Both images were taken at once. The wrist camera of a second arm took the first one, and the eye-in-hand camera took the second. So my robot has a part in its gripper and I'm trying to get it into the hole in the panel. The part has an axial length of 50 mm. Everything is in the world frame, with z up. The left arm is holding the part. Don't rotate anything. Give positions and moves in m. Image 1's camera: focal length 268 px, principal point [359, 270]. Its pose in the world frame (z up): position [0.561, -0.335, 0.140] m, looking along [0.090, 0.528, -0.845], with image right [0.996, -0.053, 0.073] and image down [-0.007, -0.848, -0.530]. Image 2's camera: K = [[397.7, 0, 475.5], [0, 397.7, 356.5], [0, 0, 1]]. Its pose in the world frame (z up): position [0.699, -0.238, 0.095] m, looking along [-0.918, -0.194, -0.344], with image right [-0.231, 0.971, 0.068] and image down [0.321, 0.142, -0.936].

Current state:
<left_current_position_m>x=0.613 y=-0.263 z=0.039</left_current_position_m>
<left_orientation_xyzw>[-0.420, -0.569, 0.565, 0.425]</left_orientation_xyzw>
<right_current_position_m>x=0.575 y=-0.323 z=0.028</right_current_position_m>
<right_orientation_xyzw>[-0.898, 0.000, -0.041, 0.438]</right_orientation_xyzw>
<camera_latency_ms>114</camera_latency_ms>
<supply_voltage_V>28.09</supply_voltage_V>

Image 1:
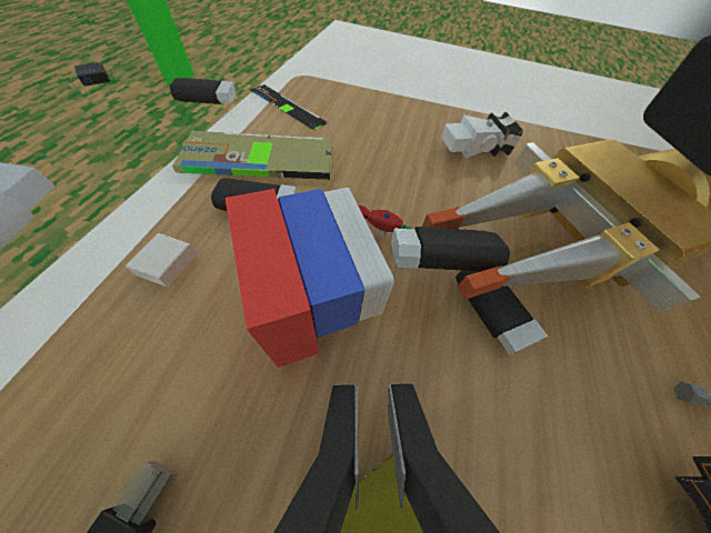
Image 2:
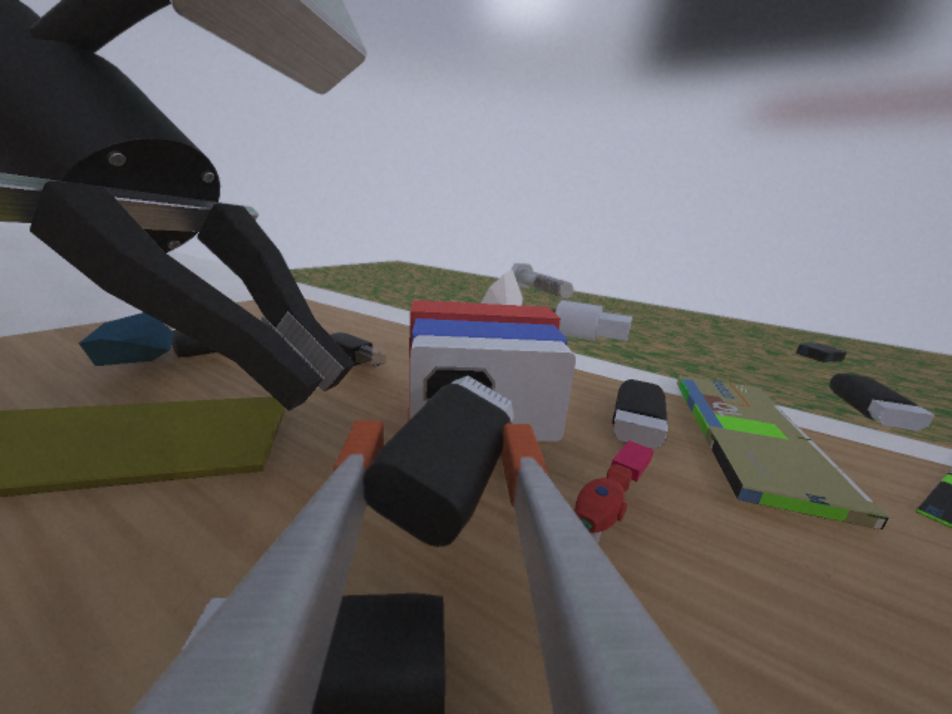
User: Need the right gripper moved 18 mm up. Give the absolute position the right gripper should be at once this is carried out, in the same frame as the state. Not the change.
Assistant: x=0.575 y=-0.323 z=0.046
